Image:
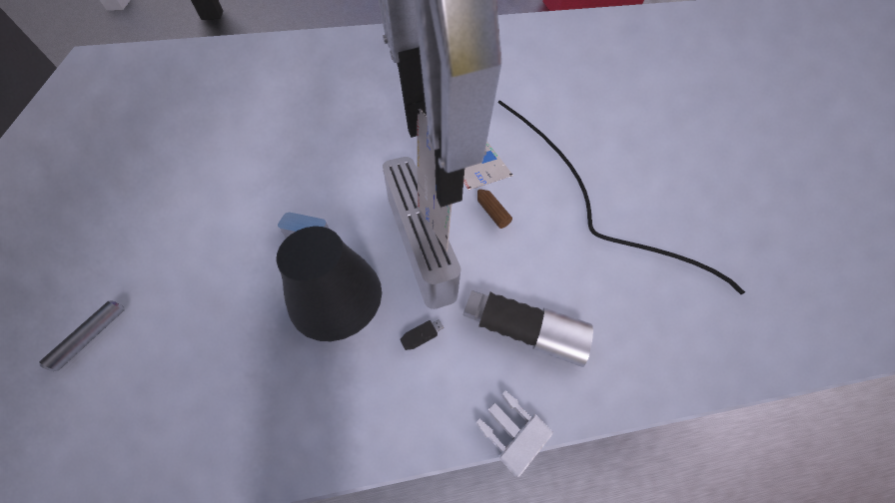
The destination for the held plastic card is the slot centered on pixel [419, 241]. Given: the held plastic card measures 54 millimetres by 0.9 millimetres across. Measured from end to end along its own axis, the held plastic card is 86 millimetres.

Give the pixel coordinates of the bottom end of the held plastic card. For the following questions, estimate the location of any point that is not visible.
[431, 227]
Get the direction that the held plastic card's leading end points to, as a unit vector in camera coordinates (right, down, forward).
[-0.04, 0.64, 0.76]
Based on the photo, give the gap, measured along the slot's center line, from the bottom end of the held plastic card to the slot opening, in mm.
3.8 mm
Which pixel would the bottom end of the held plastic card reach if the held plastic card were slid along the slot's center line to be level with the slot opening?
[431, 230]
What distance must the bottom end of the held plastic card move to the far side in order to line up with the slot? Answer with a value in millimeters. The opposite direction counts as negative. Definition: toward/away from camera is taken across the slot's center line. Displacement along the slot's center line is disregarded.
-10.1
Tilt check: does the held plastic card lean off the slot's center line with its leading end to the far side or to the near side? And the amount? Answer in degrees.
near side, 7 degrees
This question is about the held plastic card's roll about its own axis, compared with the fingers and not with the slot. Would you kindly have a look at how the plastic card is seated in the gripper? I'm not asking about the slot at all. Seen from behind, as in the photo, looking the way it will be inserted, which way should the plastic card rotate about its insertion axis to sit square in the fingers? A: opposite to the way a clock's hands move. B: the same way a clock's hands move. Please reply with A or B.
B
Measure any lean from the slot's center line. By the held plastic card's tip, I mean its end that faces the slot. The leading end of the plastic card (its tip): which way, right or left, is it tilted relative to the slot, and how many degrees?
Left, 3°
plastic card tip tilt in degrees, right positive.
-3
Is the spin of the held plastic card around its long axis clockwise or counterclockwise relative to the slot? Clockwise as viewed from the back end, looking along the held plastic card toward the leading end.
counterclockwise
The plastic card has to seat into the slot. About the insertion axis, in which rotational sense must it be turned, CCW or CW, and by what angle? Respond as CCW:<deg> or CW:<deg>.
CW:6
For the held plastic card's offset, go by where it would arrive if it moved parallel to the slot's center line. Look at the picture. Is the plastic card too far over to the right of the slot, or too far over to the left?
right
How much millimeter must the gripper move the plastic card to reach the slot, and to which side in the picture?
10.4 mm to the left
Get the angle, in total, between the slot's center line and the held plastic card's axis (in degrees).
7 degrees
